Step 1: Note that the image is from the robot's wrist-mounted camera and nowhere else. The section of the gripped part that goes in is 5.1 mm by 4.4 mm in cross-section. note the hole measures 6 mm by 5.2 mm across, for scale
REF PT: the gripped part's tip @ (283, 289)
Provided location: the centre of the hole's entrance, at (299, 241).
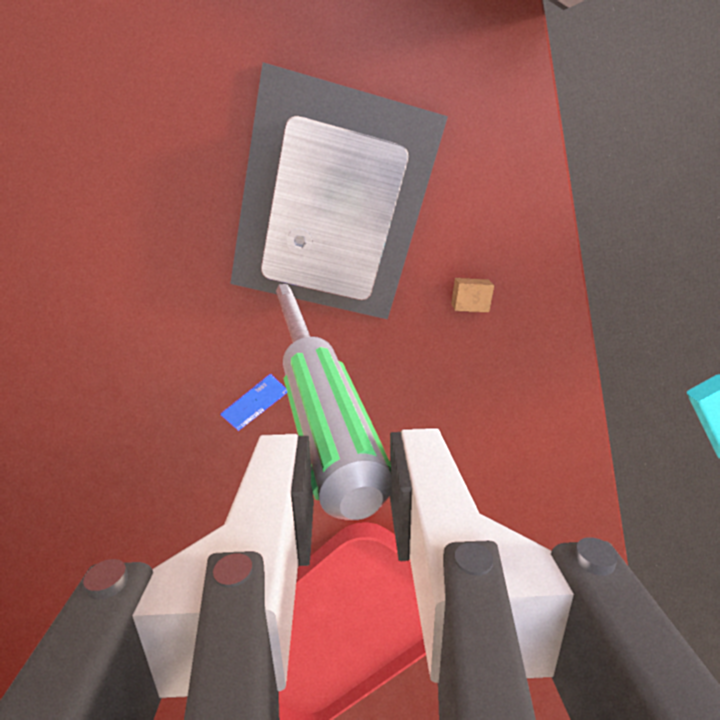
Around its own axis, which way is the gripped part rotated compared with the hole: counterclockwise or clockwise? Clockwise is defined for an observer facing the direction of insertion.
counterclockwise
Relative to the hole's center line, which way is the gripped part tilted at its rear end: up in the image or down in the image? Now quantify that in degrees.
down, 4 degrees
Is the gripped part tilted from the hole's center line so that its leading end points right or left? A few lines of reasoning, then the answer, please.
Leading end at (283, 289)
50 mm back along its center line: (308, 357)
If it were straight, that would be at (263, 349)
The difference has a component of 43.0 px right
At about 3.83 px/mm, that's 43.0 / 3.83 = 11.2 mm
Its rear end leans asin(11.2 / 50) = 13° that way, so its leading end points left
Answer: left
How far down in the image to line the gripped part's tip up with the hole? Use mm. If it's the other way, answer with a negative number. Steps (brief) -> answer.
Leading end at (283, 289), hole at (299, 241)
Gap along the axis ≈ 80.5 mm
Pushed straight in, it lands at (299, 240)
Its miss has a component of 1.7 px up in the image
Scale that way ≈ 2.02 px/mm
Offset = 1.7 / 2.02 = 0.8 mm
Answer: 0.8
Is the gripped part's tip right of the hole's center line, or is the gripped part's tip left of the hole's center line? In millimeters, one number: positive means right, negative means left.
0.1
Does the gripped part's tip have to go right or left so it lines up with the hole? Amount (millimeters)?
left, 0.1 mm
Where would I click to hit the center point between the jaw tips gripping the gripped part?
(350, 467)
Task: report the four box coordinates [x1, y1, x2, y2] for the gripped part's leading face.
[276, 283, 290, 296]
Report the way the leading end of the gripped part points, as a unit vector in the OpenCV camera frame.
[-0.26, -0.48, 0.84]
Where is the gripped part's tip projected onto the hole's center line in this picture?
(283, 292)
